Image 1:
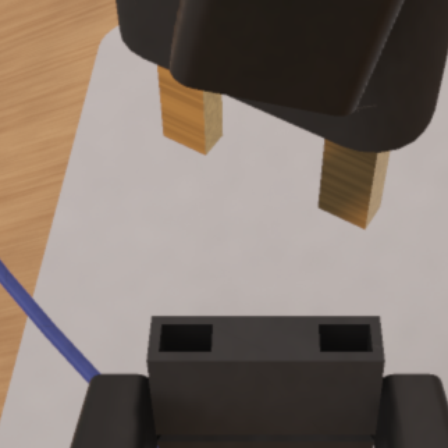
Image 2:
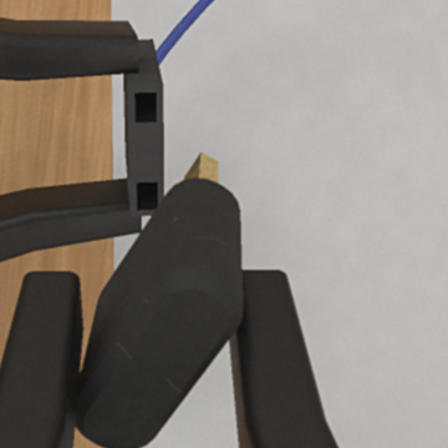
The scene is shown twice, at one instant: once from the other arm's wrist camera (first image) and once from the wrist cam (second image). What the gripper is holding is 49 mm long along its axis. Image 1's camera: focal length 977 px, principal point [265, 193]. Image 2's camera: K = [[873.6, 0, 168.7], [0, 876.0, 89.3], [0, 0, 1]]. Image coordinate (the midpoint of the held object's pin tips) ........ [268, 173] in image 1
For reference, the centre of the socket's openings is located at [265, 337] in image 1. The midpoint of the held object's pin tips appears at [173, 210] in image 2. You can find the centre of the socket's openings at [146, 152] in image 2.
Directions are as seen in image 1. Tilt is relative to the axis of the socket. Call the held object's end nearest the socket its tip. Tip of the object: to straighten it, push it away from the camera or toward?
Toward
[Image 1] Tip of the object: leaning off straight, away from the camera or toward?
Away
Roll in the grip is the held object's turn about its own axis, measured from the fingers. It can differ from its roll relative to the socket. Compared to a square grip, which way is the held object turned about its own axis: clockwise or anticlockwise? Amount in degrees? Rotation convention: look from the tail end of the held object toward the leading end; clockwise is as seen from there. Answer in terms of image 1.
Clockwise, 30 degrees
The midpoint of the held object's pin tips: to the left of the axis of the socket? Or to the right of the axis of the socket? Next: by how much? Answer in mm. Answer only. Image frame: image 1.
0 mm
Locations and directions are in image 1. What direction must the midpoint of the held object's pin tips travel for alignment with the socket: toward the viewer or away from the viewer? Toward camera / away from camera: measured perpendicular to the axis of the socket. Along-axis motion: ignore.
Toward
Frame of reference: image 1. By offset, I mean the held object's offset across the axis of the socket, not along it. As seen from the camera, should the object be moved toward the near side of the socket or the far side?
near
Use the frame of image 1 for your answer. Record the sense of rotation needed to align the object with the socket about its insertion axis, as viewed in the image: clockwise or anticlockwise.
anticlockwise
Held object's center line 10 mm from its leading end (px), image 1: [270, 116]
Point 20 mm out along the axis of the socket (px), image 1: [265, 235]
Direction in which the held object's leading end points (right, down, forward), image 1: [-0.02, 0.63, 0.78]
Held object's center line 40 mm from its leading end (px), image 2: [157, 336]
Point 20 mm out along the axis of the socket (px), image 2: [152, 193]
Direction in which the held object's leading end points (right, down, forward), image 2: [0.06, -0.37, 0.93]
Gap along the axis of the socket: 27 mm
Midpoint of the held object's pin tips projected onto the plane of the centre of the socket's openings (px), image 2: [162, 153]
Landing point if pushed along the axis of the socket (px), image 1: [268, 317]
